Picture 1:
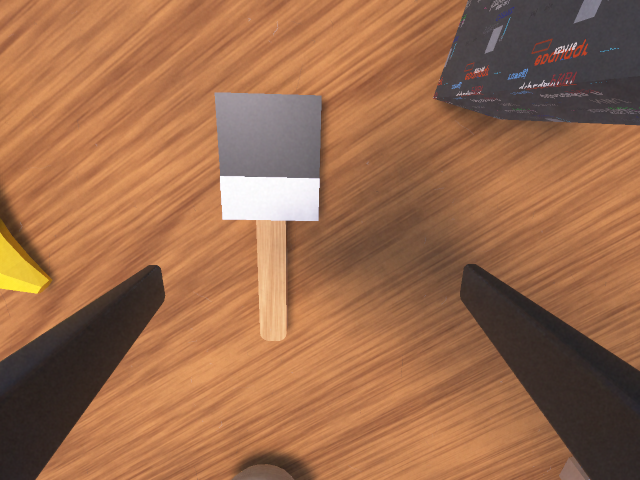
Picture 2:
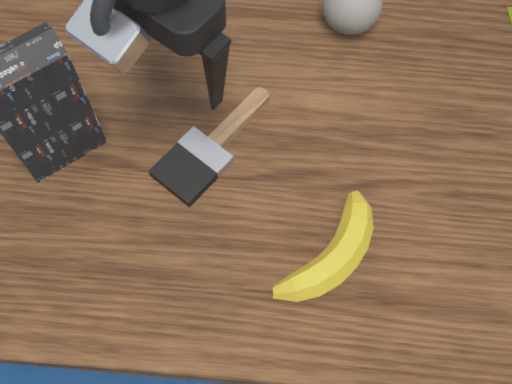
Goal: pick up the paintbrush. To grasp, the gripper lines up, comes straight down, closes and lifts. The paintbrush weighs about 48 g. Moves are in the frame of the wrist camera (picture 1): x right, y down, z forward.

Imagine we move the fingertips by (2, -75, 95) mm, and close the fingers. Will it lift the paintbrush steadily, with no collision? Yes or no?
No

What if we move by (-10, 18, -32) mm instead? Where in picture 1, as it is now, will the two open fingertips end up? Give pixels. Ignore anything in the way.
(55, 379) and (473, 376)

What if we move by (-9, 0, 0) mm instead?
(133, 282) and (432, 280)

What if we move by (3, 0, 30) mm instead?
(202, 273) and (438, 272)

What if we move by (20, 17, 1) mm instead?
(227, 335) and (521, 333)

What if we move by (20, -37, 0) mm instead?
(228, 163) and (526, 164)

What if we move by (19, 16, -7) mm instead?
(219, 340) and (535, 338)
